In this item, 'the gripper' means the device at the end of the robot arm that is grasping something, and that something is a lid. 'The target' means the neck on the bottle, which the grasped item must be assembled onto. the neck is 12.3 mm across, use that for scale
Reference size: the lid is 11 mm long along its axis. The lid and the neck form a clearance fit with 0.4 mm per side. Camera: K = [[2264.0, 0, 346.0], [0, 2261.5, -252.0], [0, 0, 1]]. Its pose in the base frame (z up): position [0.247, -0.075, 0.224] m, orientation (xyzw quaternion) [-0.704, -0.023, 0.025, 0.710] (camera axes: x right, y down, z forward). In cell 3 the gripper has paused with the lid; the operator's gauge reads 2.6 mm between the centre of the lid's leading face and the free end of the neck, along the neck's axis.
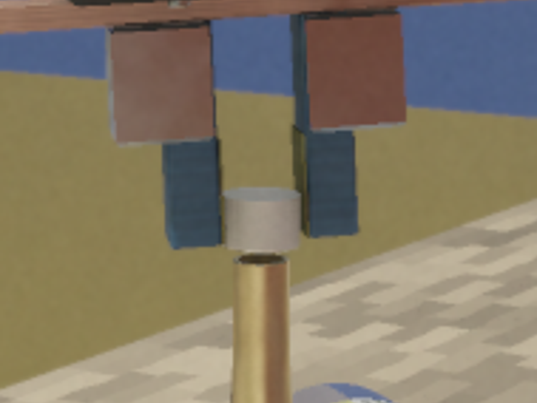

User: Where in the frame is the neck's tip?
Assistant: [261, 258]

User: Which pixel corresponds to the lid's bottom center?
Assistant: [260, 244]

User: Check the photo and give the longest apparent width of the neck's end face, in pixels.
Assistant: 56

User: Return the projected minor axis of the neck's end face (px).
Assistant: 12

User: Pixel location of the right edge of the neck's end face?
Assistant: [289, 258]

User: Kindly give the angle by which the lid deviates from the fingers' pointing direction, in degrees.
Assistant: 4

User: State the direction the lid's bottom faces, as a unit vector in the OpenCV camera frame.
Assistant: [-0.02, 1.00, -0.01]

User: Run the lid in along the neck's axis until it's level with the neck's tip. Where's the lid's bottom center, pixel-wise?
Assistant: [260, 256]

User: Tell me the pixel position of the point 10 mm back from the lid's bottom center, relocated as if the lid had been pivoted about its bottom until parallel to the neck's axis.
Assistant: [260, 198]

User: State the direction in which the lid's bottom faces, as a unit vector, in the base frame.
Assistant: [-0.02, -0.01, -1.00]

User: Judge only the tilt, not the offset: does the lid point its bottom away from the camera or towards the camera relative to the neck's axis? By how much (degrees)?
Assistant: 0 deg

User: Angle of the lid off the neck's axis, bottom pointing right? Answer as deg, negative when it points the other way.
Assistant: -1

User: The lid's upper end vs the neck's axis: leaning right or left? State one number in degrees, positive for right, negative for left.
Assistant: 1

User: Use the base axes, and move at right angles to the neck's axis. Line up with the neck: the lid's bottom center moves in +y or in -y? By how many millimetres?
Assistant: Unclear from this view: probably between 6.0 mm -y and 5.0 mm +y. I'd look again from closer, or from another side.

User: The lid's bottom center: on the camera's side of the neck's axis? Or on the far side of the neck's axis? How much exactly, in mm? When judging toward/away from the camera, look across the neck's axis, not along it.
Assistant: Unclear from this view: probably between 0.0 mm and 12.0 mm to the far side. A closer look or another angle would help.

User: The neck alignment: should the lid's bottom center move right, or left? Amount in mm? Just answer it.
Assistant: 0.1 mm right
